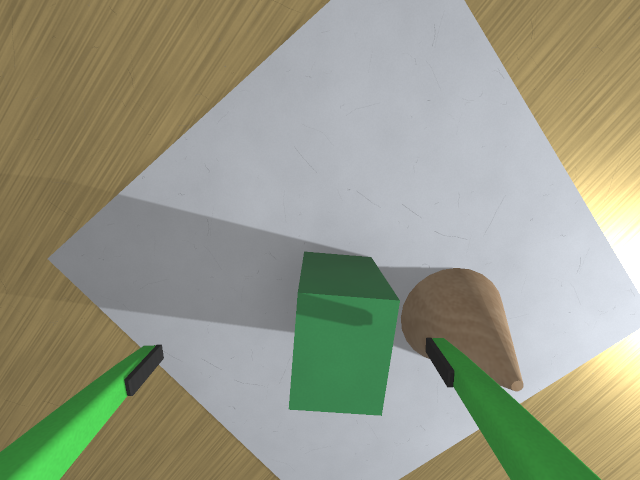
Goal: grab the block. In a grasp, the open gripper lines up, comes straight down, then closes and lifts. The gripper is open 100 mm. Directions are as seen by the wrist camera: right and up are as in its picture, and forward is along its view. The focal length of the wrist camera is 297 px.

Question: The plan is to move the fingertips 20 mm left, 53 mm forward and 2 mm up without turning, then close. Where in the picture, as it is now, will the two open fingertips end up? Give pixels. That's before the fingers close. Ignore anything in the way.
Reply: (178, 312) and (356, 308)

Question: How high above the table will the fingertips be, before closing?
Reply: 20 mm

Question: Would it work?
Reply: No.
